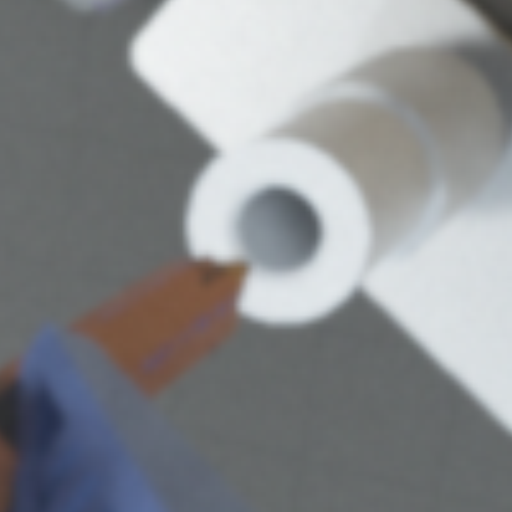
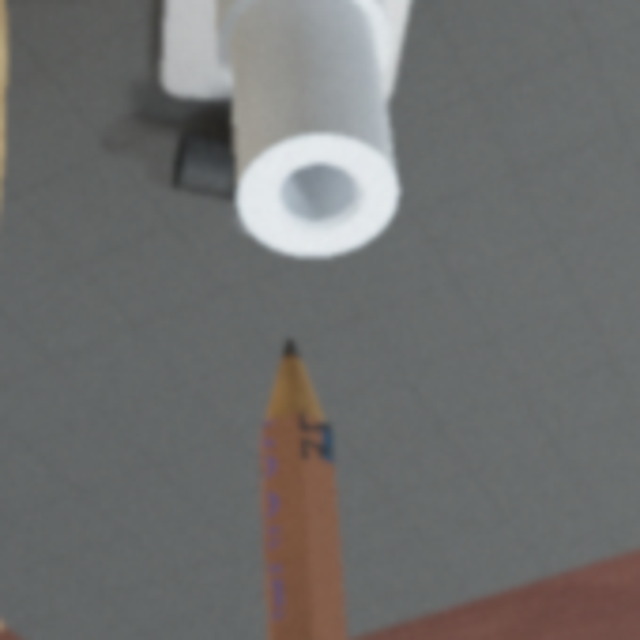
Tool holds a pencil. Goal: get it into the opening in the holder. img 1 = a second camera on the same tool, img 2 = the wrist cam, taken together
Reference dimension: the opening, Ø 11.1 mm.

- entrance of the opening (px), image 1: (277, 231)
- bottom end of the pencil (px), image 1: (247, 264)
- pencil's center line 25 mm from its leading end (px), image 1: (169, 319)
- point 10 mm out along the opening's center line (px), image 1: (251, 249)
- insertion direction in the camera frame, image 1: [0.40, -0.23, 0.89]
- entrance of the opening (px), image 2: (318, 197)
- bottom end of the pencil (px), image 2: (289, 340)
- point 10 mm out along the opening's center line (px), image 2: (323, 249)
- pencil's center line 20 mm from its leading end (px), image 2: (296, 463)
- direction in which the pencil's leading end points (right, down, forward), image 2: [-0.05, -0.87, 0.50]
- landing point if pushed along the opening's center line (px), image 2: (277, 183)
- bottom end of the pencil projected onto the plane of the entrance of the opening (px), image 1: (323, 209)
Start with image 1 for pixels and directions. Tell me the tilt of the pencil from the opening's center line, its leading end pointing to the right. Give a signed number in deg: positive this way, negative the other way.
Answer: -0.5
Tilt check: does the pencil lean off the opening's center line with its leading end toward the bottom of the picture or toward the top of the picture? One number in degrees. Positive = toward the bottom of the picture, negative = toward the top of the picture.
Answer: 0.8
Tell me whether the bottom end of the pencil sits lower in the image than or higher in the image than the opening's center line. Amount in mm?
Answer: higher, 3 mm
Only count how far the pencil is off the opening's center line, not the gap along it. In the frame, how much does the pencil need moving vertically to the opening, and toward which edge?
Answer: 3 mm, toward the bottom edge
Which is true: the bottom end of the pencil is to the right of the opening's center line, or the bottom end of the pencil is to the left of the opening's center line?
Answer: right
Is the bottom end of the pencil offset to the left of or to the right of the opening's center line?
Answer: right
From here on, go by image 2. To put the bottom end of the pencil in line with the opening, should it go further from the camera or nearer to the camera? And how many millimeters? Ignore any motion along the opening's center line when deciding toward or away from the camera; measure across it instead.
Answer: further, 3 mm
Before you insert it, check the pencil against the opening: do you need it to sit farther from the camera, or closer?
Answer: Farther
